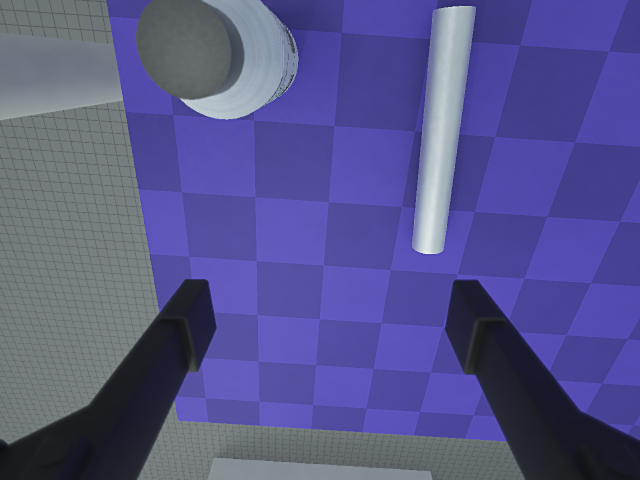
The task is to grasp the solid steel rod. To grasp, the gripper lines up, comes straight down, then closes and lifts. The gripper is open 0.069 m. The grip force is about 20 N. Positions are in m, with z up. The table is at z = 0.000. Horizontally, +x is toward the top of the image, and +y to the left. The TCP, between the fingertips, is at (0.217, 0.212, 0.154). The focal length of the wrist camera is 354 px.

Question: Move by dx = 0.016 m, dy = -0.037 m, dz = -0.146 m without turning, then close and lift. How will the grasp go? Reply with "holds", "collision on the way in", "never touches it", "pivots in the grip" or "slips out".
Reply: collision on the way in

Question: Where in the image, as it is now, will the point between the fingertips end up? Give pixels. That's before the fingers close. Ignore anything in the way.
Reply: (388, 149)

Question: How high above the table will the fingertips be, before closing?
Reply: 0.008 m

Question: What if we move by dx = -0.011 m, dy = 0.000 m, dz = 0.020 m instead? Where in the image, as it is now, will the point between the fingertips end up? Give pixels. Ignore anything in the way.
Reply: (329, 385)

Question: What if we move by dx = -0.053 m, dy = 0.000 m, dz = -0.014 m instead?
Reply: (328, 394)

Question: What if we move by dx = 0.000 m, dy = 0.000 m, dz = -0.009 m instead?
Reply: (329, 288)

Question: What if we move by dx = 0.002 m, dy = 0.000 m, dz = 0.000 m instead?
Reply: (329, 299)

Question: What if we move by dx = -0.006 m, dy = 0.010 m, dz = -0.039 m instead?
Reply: (303, 257)

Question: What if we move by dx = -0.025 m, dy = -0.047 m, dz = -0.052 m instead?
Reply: (433, 282)

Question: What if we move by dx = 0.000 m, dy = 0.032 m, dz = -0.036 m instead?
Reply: (246, 247)
